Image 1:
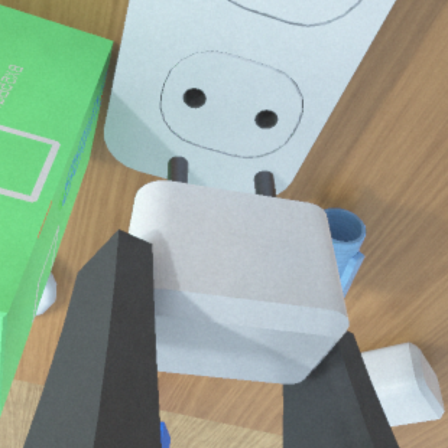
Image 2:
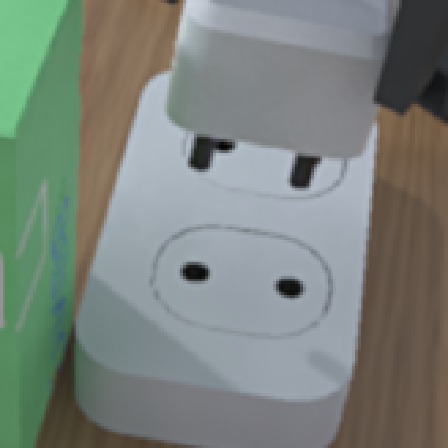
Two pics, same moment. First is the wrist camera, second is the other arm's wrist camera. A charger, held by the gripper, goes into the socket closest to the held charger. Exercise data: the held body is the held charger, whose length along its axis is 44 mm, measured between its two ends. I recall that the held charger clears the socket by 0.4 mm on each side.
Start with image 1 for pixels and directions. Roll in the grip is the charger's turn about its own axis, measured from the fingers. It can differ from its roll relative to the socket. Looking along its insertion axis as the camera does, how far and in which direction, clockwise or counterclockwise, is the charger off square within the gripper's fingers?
It's 24° counterclockwise off square in the fingers.
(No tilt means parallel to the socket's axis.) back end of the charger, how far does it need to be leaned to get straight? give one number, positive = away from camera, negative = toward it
-2°
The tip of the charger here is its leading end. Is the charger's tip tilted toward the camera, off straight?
Yes.
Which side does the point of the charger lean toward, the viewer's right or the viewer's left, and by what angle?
The viewer's left, 5°
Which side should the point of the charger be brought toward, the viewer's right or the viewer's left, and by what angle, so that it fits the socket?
The viewer's right, 5°
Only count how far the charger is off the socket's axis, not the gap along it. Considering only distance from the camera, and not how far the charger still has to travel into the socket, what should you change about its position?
Move it farther from the camera
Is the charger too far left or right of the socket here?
left
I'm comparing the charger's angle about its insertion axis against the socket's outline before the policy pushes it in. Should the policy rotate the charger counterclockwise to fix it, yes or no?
No.
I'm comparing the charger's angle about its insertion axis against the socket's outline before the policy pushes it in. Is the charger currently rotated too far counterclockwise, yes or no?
Yes.
